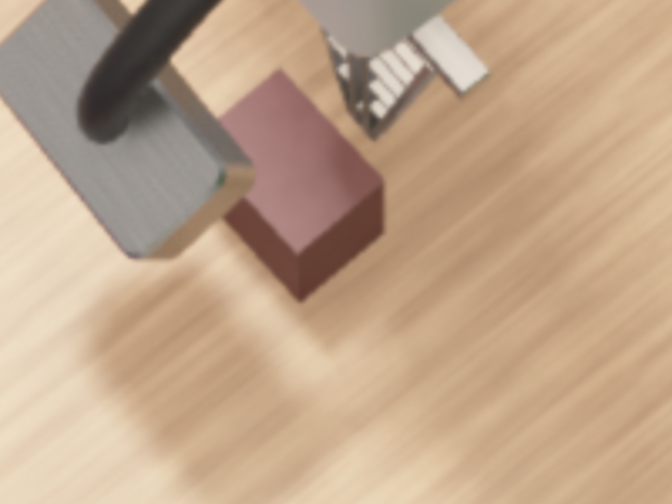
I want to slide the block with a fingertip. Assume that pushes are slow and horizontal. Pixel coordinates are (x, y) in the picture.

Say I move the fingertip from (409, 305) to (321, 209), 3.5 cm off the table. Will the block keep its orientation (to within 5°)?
Yes
